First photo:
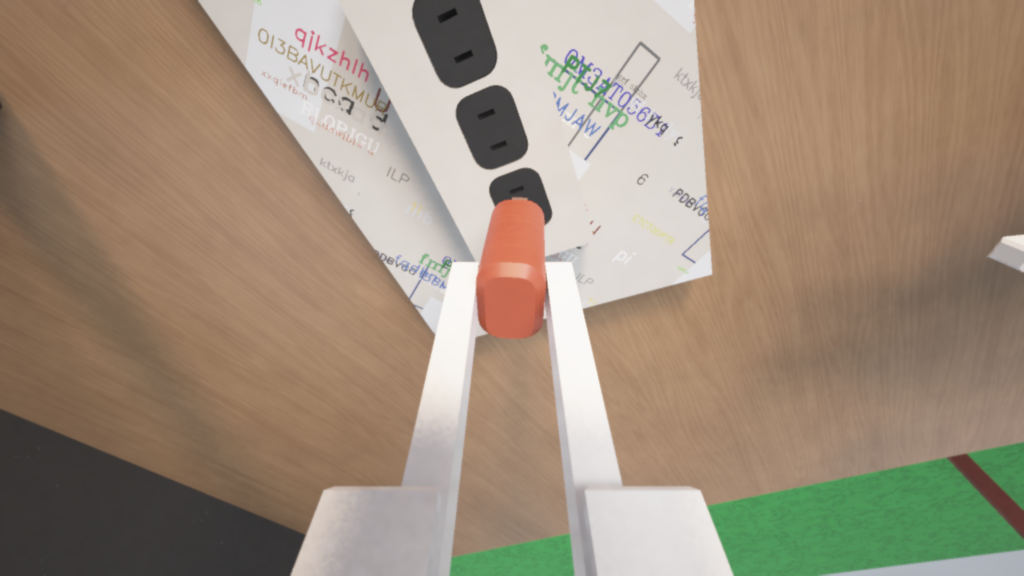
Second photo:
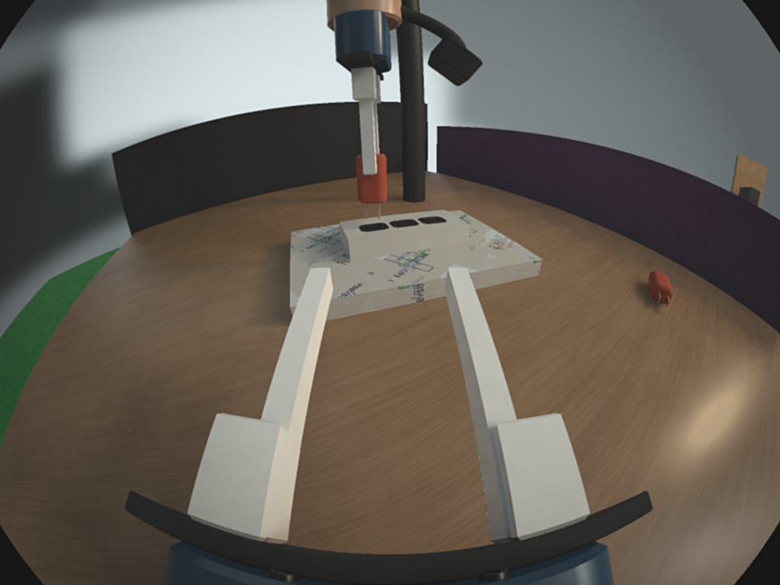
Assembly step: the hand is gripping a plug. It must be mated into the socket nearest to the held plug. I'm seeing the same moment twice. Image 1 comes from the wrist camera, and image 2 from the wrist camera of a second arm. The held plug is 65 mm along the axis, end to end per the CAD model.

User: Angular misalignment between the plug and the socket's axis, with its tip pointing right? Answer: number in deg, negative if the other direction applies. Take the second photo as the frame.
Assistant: -1.1
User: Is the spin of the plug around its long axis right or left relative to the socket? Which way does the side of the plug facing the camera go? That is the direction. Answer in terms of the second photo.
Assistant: Left
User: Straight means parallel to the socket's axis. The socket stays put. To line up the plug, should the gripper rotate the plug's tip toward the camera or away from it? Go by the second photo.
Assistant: Rotate the tip 2.0° away from the camera.
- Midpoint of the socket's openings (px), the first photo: (521, 202)
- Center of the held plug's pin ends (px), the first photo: (519, 212)
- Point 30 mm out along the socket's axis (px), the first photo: (521, 235)
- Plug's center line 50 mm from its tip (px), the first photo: (512, 280)
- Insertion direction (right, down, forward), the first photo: [0.02, -0.61, 0.79]
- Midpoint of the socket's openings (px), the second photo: (373, 227)
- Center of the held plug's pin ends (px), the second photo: (372, 218)
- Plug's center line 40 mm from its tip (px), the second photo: (371, 179)
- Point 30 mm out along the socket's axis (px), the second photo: (372, 198)
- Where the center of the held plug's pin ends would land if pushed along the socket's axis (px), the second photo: (373, 226)
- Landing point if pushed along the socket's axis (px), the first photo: (519, 203)
